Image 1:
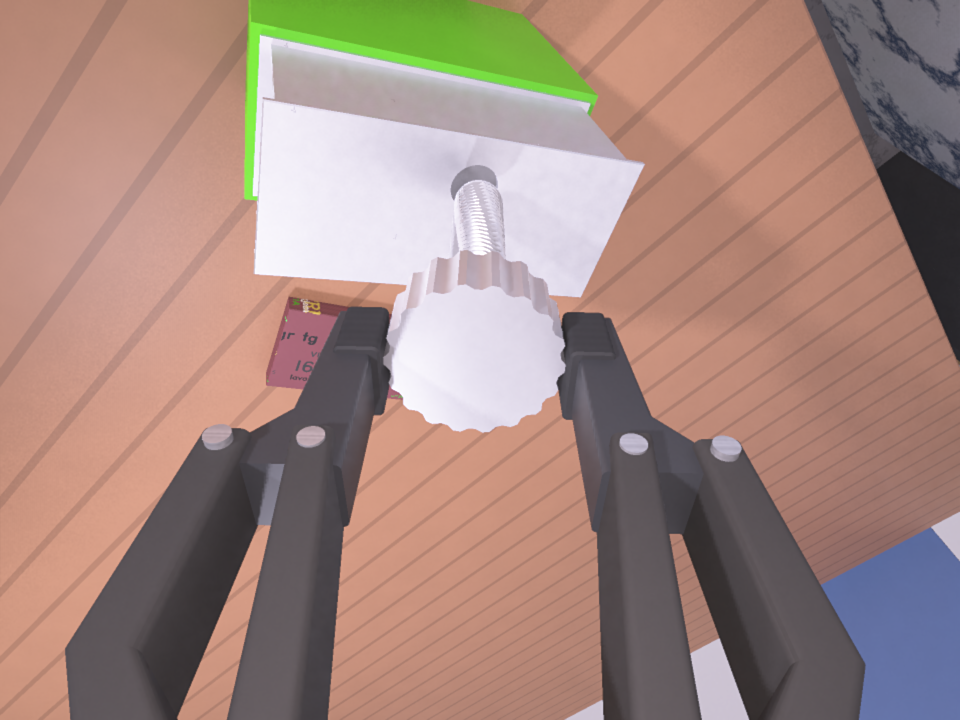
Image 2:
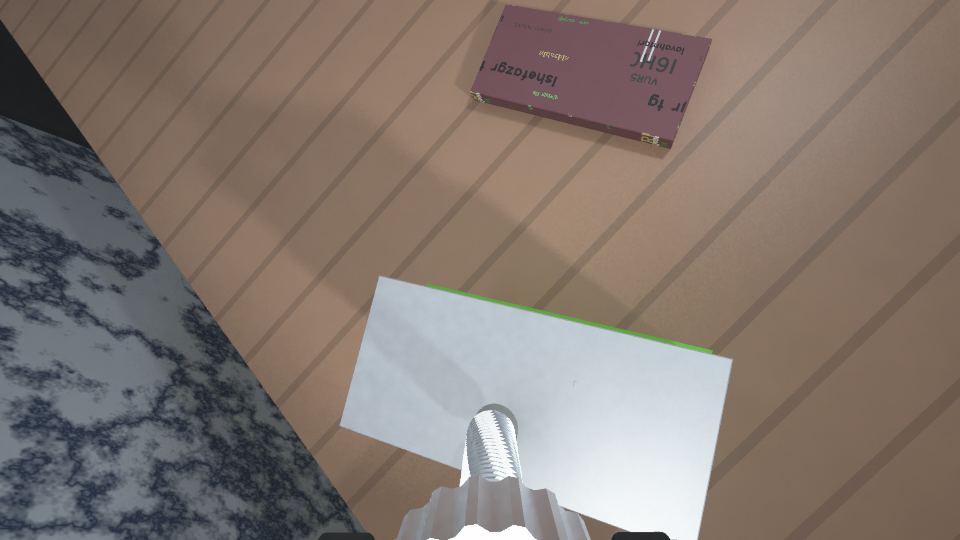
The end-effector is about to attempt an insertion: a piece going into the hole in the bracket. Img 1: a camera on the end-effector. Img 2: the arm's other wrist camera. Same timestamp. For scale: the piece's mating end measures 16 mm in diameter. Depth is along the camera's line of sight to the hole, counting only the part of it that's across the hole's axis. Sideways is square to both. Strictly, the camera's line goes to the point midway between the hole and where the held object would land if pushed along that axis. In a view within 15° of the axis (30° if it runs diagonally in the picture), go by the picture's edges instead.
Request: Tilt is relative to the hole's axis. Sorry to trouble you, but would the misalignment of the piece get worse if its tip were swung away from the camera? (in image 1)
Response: Yes
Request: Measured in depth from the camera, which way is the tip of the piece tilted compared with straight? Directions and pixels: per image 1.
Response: Away from the camera
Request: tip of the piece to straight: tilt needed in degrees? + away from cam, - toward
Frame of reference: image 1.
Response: -15°
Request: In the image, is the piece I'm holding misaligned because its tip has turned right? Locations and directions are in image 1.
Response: Yes
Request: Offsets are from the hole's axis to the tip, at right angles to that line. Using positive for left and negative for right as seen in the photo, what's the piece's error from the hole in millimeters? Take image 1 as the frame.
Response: +1 mm
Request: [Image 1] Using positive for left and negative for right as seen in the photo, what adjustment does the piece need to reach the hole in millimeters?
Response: -1 mm
